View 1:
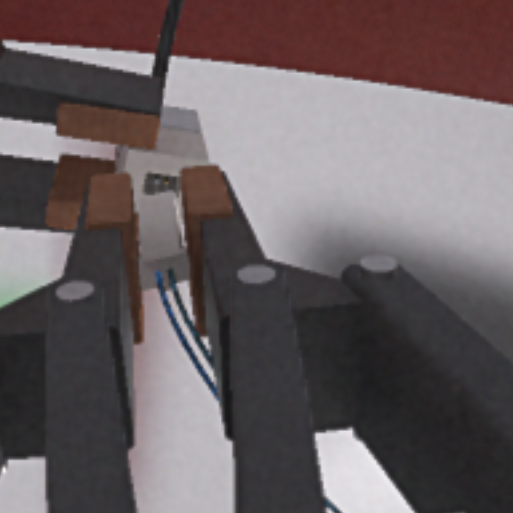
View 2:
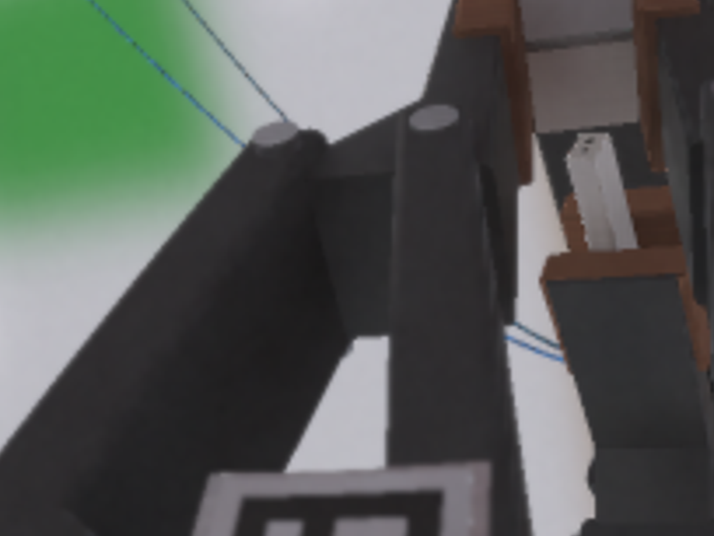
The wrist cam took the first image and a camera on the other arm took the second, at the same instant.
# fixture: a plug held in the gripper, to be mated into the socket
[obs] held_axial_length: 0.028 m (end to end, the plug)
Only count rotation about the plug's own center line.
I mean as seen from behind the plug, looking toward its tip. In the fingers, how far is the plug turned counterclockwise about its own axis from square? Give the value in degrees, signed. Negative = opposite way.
8.9
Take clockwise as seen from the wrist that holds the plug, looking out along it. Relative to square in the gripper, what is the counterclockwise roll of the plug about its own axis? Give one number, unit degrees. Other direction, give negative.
8.9
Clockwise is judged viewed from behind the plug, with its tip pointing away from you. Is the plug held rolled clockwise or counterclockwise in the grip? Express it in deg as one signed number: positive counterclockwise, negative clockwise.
8.9
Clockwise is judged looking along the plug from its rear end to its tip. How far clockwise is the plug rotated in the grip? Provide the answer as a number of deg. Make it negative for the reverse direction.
-8.9
